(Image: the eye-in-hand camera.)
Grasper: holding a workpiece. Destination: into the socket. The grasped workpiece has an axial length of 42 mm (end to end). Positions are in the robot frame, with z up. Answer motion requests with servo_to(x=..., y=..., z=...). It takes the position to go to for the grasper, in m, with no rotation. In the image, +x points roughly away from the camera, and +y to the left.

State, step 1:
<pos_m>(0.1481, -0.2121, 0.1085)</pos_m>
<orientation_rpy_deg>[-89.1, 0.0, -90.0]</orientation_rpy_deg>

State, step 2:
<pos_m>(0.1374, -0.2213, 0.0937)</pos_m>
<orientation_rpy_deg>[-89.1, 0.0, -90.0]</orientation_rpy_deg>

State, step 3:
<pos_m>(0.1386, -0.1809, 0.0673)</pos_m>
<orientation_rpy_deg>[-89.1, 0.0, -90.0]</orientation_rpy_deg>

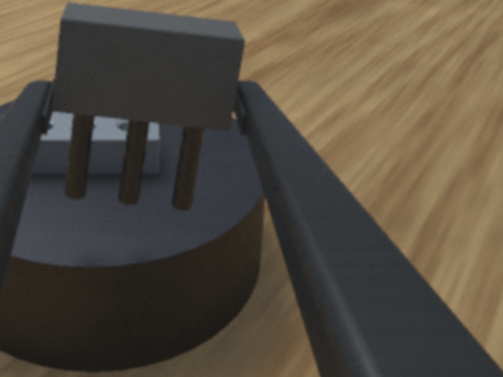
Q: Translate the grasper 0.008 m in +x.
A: servo_to(x=0.1466, y=-0.1809, z=0.0673)

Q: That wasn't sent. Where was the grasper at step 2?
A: (0.1374, -0.2213, 0.0937)

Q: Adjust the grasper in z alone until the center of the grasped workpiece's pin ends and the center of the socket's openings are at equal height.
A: servo_to(x=0.1386, y=-0.1809, z=0.0654)
